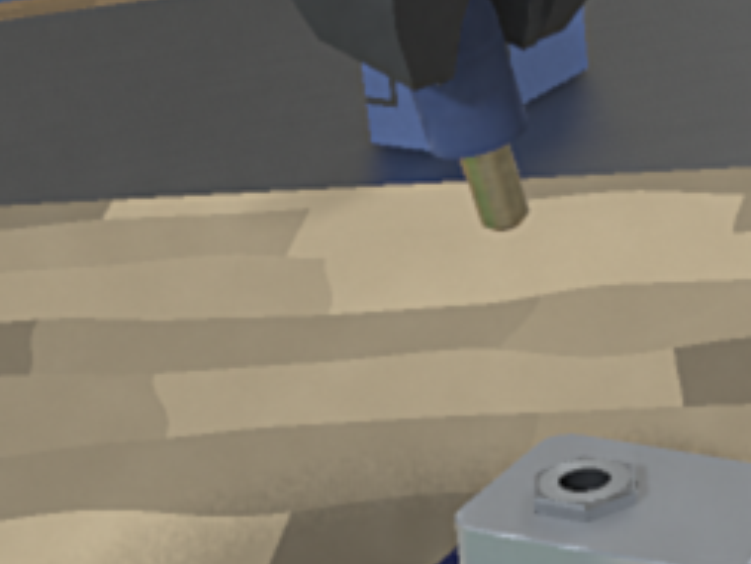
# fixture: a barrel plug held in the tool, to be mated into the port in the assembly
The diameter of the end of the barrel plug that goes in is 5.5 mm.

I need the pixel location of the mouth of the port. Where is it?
[584, 480]

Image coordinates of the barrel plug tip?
[507, 222]

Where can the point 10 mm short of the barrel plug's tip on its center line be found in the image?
[481, 142]

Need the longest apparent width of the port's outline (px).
54

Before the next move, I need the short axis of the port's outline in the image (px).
24

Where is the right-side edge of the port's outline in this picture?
[611, 477]

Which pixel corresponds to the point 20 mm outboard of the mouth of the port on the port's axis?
[569, 319]

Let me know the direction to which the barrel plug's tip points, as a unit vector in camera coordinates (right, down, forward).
[0.19, 0.85, 0.49]

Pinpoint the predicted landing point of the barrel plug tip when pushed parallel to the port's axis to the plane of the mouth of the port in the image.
[531, 462]

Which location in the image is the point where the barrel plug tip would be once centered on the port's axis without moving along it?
[562, 236]

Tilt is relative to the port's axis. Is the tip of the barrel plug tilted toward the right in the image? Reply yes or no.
yes

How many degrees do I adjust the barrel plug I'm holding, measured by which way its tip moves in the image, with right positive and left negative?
-10.5°

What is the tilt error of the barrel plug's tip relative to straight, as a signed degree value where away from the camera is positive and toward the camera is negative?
+4.9°

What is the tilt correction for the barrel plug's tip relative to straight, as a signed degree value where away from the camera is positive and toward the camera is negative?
-4.9°

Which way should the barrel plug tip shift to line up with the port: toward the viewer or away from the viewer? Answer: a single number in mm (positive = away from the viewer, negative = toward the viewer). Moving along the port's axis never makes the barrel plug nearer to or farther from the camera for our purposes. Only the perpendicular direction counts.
-5.7
